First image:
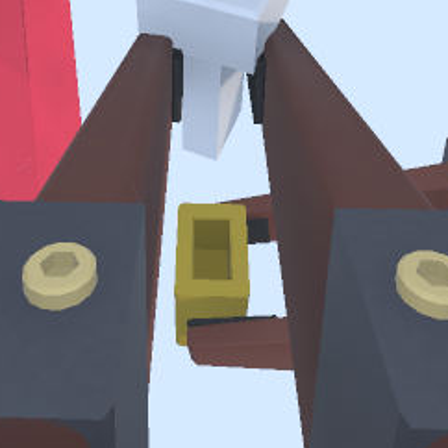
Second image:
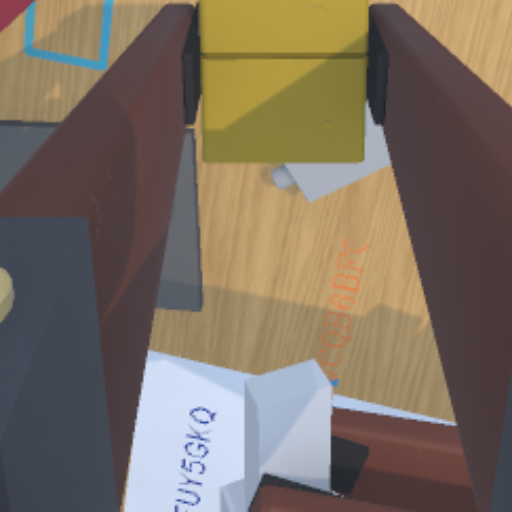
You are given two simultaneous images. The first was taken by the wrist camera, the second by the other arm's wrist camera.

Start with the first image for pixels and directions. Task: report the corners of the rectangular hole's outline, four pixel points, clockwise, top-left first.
(194, 217), (229, 218), (231, 278), (193, 277)
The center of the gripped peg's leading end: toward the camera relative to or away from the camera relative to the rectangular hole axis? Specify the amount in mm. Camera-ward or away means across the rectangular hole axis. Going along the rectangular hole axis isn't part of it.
Toward, 1.5 mm
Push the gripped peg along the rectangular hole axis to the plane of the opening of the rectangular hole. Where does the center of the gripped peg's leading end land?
(208, 251)
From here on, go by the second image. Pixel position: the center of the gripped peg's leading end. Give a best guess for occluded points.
(287, 382)
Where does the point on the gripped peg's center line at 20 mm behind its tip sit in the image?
(287, 464)
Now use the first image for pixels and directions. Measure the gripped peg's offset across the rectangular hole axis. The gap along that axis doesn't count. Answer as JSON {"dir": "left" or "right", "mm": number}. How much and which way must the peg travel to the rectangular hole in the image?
{"dir": "right", "mm": 1.1}
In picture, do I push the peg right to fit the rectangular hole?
Yes
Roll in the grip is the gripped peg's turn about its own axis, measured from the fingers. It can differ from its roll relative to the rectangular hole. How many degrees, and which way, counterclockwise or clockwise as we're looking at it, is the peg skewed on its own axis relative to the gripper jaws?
22 degrees clockwise
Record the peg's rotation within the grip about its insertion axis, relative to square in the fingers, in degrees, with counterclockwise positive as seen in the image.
-22°
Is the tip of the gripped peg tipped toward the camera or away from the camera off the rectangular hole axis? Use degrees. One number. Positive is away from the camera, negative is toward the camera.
0
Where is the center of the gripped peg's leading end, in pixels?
(212, 128)
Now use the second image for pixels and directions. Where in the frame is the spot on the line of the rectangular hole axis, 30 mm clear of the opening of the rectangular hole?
(281, 282)
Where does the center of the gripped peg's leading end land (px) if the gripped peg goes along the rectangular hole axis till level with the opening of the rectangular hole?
(289, 137)
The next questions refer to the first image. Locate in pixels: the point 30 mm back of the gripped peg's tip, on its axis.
(216, 29)
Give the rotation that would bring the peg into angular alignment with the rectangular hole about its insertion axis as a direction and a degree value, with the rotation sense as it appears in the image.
anticlockwise 22 deg
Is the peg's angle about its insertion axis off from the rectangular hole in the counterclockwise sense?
No.
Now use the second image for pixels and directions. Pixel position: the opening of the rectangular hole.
(281, 139)
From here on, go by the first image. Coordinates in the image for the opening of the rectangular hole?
(212, 247)
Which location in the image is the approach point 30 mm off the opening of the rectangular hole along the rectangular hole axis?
(214, 184)
